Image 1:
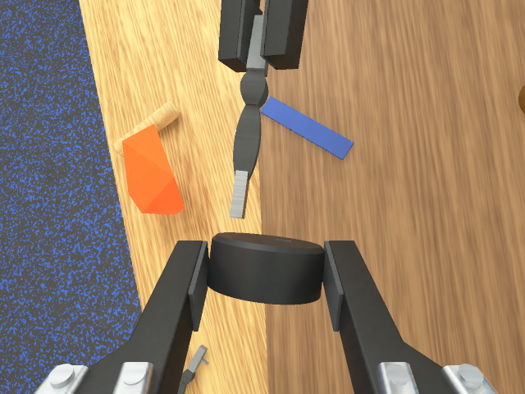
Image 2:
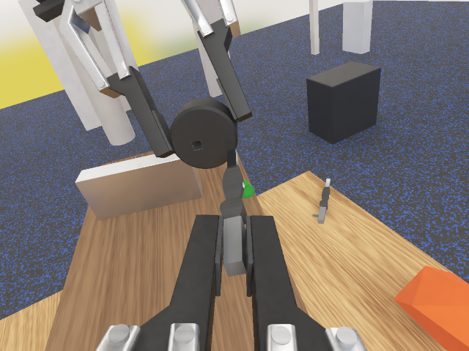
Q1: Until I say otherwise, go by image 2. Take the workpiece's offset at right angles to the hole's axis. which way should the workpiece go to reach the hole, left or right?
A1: left

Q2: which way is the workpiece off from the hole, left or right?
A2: right

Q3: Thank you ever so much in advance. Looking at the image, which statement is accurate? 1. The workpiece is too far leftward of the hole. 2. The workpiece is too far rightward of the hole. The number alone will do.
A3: 2

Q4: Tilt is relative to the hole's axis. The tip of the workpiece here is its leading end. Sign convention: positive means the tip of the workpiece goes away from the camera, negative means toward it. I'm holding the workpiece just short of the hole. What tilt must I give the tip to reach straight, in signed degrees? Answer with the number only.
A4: 3
